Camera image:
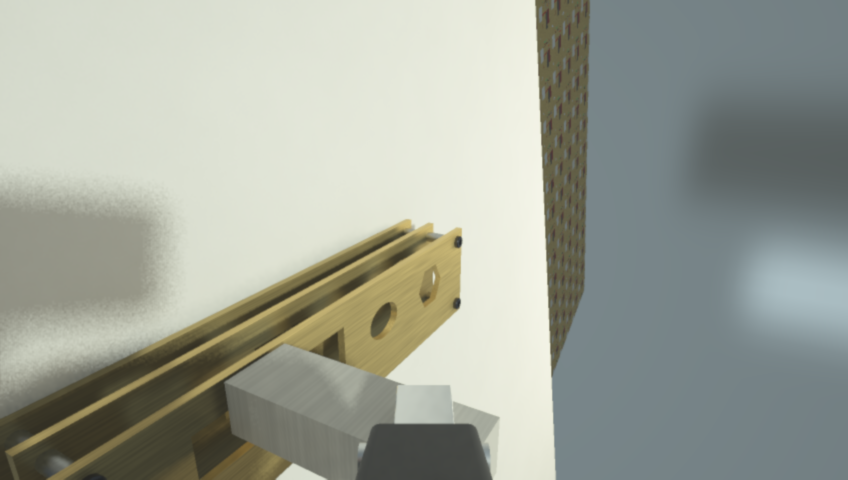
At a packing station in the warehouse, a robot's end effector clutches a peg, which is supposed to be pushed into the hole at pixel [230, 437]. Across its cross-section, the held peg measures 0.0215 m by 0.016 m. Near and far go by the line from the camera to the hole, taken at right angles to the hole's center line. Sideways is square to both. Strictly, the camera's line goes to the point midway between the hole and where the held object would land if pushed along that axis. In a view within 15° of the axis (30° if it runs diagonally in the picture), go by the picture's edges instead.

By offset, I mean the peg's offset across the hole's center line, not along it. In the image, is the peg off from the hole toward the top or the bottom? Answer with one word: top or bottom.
top
